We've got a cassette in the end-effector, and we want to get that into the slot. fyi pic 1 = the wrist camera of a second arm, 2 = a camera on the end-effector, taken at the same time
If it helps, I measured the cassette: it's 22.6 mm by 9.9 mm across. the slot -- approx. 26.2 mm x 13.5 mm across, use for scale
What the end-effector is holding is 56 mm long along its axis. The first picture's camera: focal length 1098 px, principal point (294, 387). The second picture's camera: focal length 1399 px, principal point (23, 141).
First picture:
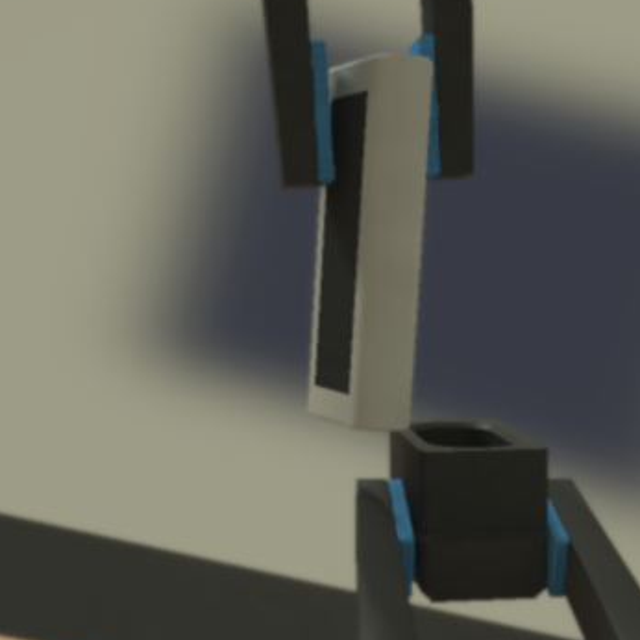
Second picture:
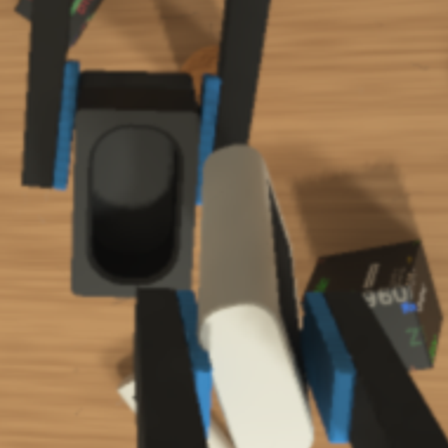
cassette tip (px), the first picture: (356, 420)
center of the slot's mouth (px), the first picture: (462, 433)
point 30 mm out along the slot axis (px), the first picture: (462, 251)
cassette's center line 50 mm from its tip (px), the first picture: (375, 108)
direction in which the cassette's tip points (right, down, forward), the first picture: [-0.06, 0.99, 0.11]
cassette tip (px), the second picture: (247, 210)
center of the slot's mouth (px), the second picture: (134, 206)
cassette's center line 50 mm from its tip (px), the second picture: (254, 360)
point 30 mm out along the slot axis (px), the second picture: (137, 286)
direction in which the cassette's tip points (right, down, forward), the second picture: [0.13, -0.33, 0.94]
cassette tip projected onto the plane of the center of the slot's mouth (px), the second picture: (246, 203)
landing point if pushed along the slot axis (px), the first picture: (356, 438)

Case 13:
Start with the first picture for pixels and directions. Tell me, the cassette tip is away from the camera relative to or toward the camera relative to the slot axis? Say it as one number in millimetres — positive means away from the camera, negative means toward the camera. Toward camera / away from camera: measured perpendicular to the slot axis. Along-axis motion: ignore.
-4

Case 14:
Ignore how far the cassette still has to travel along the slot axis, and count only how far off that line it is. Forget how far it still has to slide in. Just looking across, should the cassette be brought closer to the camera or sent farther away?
farther away

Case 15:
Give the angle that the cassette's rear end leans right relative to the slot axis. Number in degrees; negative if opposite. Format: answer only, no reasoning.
4

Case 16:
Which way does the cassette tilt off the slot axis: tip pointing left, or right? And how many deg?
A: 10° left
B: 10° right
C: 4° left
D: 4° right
C

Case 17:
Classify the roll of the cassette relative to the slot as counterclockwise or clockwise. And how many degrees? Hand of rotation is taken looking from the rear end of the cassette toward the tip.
counterclockwise, 20°

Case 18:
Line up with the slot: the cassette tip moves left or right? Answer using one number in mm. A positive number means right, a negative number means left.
17

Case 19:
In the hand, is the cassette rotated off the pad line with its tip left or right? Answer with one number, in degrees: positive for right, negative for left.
-7

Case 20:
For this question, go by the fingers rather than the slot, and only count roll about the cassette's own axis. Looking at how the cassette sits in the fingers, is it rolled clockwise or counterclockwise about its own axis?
counterclockwise

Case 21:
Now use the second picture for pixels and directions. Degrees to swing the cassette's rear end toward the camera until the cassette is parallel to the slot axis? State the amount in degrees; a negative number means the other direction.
-1

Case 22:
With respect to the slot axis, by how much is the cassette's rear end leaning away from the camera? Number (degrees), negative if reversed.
-1

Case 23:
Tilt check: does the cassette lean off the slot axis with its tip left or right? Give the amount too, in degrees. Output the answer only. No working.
right, 4°

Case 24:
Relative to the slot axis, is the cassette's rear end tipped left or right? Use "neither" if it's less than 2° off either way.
left
